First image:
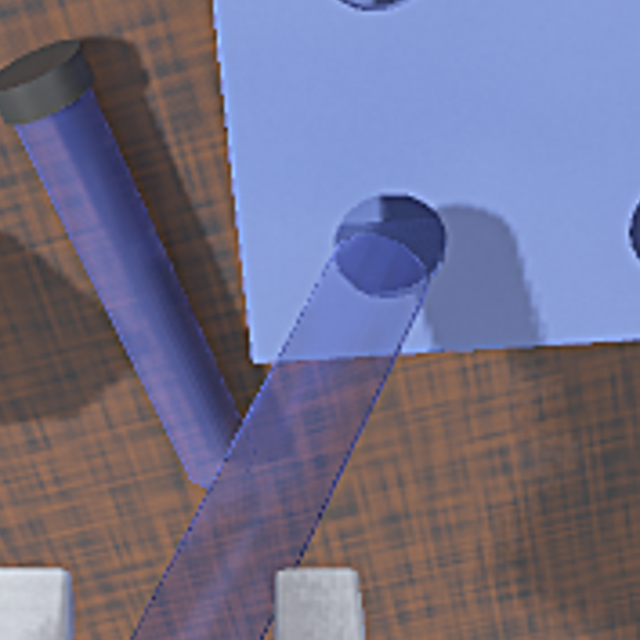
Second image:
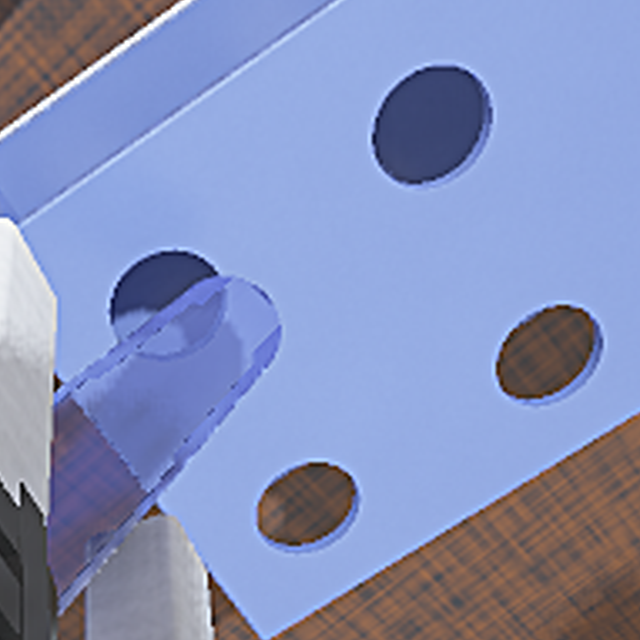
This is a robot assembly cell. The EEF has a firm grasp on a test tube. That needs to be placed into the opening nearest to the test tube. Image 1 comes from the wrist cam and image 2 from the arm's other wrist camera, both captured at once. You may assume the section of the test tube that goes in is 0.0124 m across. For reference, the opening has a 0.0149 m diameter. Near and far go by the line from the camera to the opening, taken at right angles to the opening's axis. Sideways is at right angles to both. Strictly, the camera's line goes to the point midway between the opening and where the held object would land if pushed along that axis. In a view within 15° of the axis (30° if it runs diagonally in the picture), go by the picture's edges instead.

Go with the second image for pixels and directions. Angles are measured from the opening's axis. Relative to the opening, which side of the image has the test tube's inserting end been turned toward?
Right
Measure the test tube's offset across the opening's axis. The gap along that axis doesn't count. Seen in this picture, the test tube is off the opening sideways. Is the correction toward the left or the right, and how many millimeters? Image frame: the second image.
Toward the left, 4.7 mm
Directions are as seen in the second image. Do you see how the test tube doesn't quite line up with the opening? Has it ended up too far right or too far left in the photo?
It's ended up too far right.
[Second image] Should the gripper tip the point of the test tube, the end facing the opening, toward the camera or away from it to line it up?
Toward the camera
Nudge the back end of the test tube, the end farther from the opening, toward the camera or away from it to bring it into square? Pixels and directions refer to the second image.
Away from it
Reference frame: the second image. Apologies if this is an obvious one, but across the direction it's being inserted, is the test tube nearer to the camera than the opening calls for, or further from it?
nearer
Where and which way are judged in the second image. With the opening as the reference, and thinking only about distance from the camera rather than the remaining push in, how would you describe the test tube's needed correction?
Further from the camera
